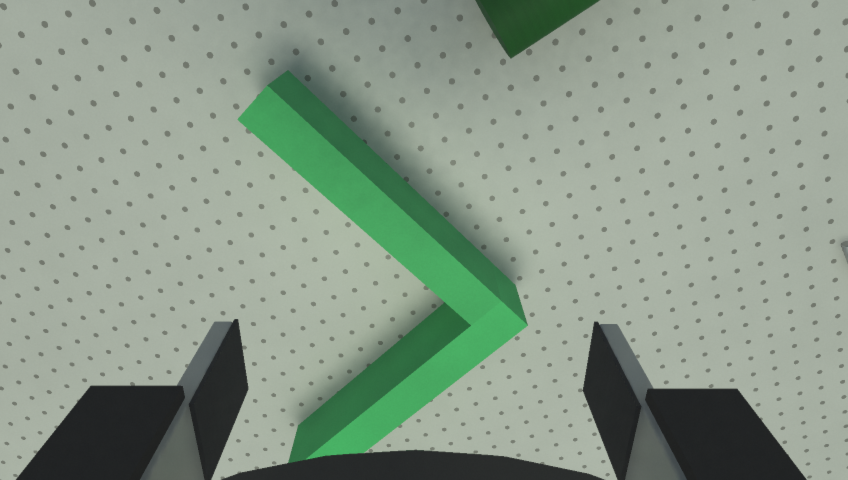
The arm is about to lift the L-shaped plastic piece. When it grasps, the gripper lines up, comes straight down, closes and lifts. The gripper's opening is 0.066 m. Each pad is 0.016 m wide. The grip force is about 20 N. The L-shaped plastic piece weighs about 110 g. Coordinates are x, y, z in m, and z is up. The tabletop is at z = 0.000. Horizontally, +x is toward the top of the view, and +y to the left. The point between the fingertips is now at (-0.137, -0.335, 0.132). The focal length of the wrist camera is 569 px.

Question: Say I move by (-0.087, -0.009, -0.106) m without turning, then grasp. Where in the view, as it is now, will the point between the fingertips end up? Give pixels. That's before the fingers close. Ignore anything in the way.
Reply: (439, 371)

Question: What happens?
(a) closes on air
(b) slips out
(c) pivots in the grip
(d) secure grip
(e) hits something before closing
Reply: d
